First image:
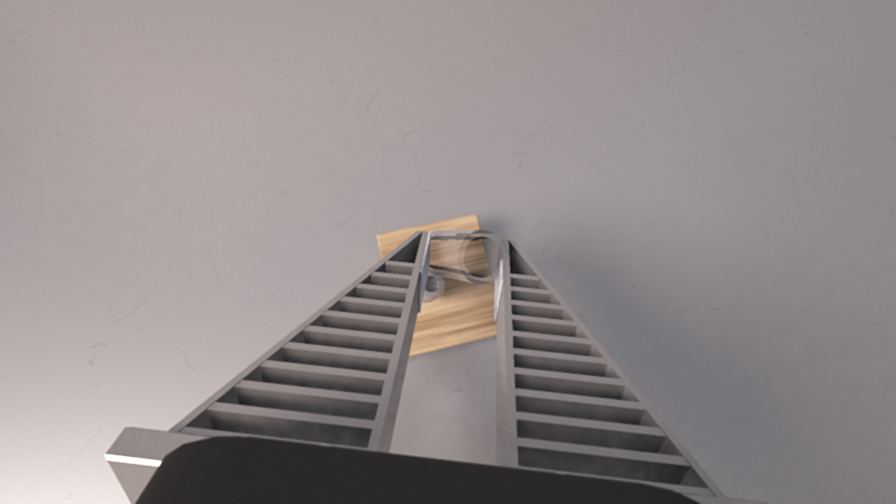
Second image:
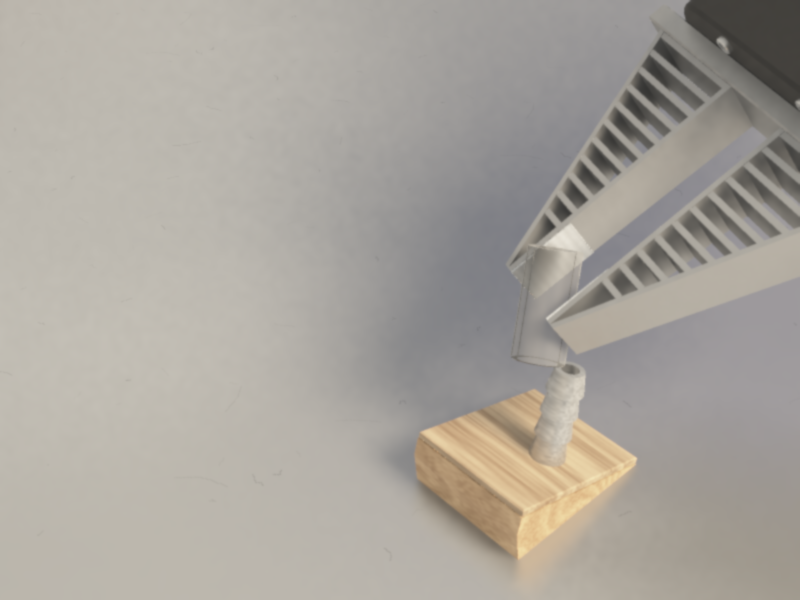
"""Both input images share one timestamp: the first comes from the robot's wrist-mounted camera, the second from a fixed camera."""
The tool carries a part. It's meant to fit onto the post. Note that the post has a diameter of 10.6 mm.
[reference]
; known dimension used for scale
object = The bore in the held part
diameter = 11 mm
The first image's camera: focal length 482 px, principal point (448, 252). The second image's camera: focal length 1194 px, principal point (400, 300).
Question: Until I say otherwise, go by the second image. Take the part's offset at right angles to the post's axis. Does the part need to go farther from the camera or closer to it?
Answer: Farther from the camera, by 5.1 mm.
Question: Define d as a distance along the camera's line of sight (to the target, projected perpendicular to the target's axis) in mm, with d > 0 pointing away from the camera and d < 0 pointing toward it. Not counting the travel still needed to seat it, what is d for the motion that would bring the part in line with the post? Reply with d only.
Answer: 5.1
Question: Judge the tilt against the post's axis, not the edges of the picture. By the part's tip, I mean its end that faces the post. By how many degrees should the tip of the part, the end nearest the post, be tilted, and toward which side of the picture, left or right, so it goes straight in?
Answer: 5.4° to the left
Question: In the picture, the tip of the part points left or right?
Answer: right
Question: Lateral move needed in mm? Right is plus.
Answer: 8.9 mm
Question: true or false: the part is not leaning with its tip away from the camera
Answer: true
